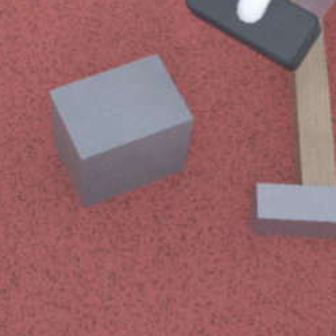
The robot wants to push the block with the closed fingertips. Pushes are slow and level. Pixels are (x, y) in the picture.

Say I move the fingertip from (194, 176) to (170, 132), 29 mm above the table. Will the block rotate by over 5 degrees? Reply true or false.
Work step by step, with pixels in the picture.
In the picture, it goes mostly up.
The center of mass is at (119, 132). Projected to the push's height, it's at (118, 138).
The push's line passes right of the center of mass.
Pushing up, right of the center of mass, turns it counterclockwise.
Answer: true
